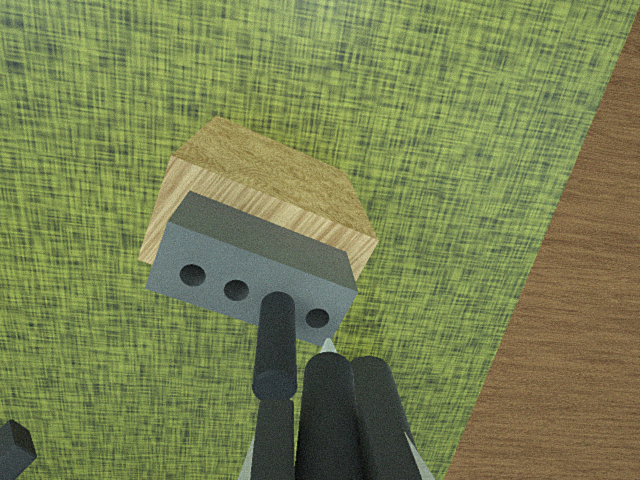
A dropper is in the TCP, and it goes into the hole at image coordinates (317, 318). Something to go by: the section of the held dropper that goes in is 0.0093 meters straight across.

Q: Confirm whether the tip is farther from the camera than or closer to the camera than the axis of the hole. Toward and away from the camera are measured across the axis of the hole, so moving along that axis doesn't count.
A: Closer
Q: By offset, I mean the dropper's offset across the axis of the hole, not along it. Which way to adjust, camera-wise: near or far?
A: Far.
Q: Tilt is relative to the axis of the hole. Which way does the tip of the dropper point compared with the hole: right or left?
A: Right
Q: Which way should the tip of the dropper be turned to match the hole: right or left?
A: Left
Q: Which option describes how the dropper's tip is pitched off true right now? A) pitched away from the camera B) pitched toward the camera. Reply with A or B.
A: A
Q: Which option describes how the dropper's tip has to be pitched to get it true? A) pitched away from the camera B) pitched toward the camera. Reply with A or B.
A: B
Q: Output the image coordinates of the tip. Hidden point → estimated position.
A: (328, 340)
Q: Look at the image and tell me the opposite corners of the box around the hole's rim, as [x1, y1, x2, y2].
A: [305, 308, 329, 328]
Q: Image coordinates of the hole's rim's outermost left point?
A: (305, 320)
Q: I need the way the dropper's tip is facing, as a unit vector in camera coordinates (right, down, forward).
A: [0.02, -0.26, 0.97]
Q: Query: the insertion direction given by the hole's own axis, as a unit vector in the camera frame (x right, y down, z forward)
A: [-0.07, -0.41, 0.91]
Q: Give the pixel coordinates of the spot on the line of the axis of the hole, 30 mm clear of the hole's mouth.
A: (322, 367)
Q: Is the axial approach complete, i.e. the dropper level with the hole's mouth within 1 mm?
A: No
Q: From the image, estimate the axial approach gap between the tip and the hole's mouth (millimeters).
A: 34.4
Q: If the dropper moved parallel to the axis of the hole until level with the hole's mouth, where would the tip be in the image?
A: (320, 287)
